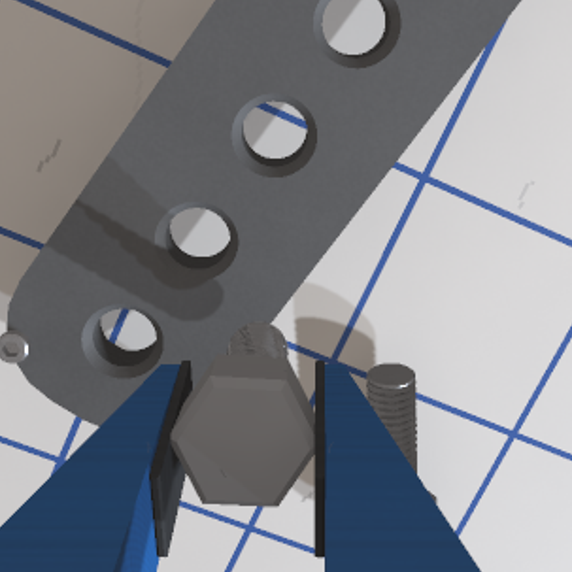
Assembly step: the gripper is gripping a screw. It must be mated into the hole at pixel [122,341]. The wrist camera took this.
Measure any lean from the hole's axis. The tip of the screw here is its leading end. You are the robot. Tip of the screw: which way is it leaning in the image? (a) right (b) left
a
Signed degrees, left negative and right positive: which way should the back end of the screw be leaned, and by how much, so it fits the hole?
+3.2°
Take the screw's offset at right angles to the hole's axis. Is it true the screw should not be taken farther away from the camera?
No
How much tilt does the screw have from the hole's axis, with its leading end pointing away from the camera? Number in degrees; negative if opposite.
8.9
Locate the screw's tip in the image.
(258,349)
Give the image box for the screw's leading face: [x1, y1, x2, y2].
[229, 321, 287, 377]
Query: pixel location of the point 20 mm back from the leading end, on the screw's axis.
(252,391)
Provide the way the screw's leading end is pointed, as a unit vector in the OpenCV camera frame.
[-0.04, -0.08, 1.00]
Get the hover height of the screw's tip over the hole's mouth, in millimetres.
7.7 mm
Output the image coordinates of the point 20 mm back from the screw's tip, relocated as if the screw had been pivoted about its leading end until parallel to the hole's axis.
(254,413)
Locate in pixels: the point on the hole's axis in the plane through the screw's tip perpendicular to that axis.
(113,362)
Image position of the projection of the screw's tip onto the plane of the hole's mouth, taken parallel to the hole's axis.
(260,329)
